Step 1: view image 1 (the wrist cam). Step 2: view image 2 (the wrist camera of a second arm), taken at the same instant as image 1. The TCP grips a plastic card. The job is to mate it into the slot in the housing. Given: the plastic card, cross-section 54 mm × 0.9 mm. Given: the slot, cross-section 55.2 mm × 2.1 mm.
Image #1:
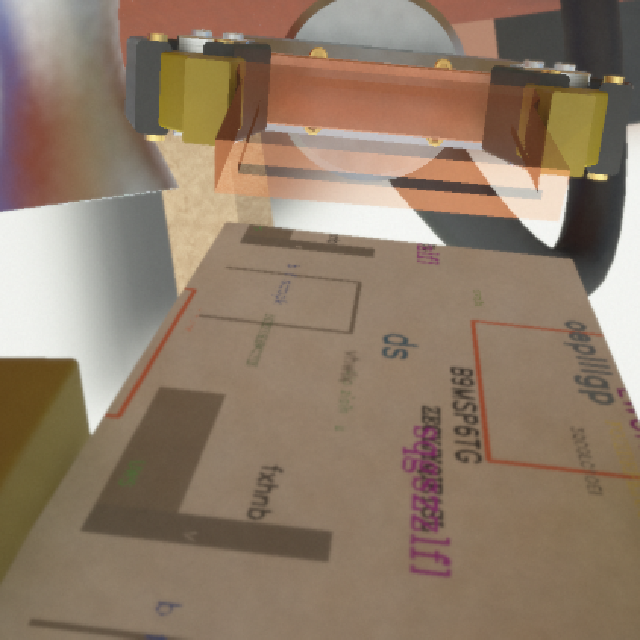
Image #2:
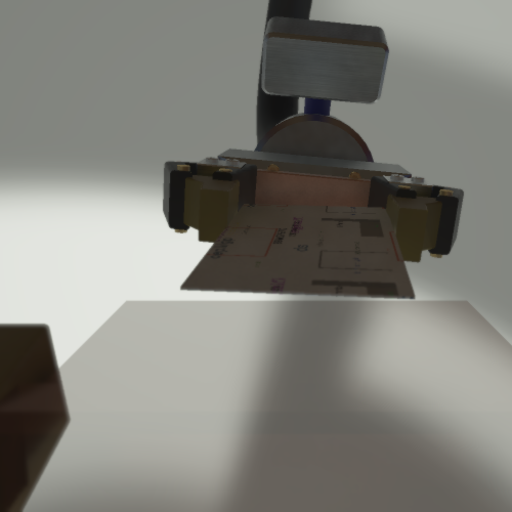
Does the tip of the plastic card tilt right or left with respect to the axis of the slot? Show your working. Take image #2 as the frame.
Tip at (295, 293)
50 mm back along its center line: (308, 232)
If it were straight, that would be at (296, 247)
The difference has a component of 12.8 px right
At about 3.15 px/mm, that's 12.8 / 3.15 = 4.1 mm
Its rear end leans asin(4.1 / 50) = 5° that way, so its tip points left
Final answer: left

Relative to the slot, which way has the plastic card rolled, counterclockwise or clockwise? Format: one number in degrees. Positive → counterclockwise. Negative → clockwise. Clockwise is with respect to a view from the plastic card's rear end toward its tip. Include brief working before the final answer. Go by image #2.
Across its tip, its midline runs from (185, 289) to (409, 297)
Matched to the slot, that would run from (185, 290) to (409, 296)
So it's rolled about 1° counterclockwise
Final answer: +1

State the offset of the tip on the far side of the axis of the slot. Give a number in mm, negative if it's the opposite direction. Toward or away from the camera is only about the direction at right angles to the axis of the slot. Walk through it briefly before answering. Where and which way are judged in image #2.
Image #2: tip at (295, 293), slot at (296, 327)
Image #1: tip at (397, 242), slot at (391, 181)
Let g be the gap along the axis, d the offset away from image #2's camera, and s the offset to the right in image #2
s ≈ -0.3 mm
In image #2 it looks 7.6 mm out along the axis: 0.35 g - 0.94 d = 7.6
In image #1 it looks 9.5 mm out along the axis: 0.41 g + 0.9 d - 0.16 s = 9.5
Solving: g = 22.5 mm, d = 0.3 mm
Final answer: +0.3

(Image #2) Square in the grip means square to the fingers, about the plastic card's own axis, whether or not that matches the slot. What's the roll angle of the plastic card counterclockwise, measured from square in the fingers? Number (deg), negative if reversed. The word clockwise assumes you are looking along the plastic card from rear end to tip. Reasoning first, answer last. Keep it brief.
Across its tip, its midline runs from (185, 289) to (409, 297)
Square in the fingers, that would run from (185, 280) to (408, 306)
So it's rolled about 5° clockwise
Final answer: -5

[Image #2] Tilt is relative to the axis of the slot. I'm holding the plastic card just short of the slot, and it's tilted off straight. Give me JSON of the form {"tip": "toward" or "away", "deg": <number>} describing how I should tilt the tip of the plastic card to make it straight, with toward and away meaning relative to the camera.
{"tip": "toward", "deg": 5}

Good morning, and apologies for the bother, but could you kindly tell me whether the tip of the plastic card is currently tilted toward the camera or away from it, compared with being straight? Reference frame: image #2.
Away
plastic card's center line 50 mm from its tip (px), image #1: (381, 437)
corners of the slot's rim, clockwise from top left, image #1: (239, 163), (541, 189), (539, 199), (239, 173)
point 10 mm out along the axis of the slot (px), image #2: (296, 309)
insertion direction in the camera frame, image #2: [0.00, 0.19, -0.98]
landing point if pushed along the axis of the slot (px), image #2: (295, 328)
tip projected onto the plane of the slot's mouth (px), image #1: (392, 183)

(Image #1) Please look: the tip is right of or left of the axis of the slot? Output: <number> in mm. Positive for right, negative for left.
+0.2

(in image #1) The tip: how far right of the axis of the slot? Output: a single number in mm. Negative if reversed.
+0.2
